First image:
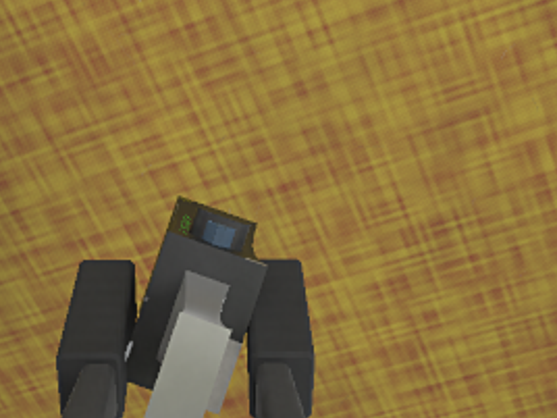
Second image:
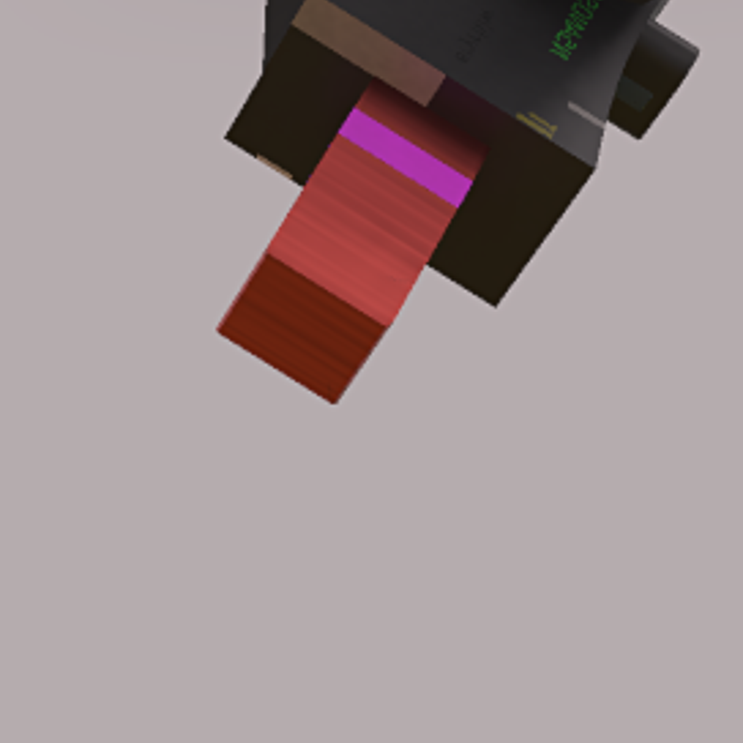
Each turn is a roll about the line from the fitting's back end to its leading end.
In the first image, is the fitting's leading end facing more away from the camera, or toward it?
Away
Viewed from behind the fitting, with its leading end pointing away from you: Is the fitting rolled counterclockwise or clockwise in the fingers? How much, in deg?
Clockwise, 19 deg
